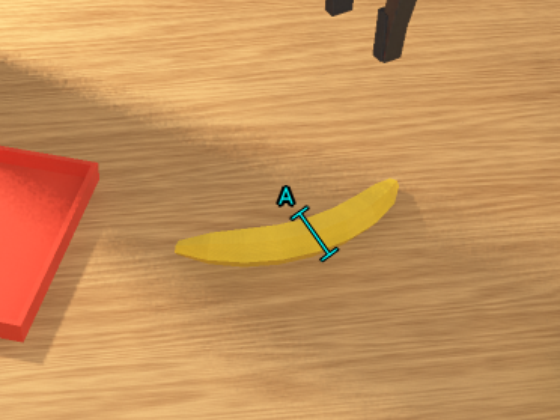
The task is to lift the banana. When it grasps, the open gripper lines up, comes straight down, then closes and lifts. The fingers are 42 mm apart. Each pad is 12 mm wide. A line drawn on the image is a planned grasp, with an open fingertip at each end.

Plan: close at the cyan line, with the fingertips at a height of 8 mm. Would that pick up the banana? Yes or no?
Yes
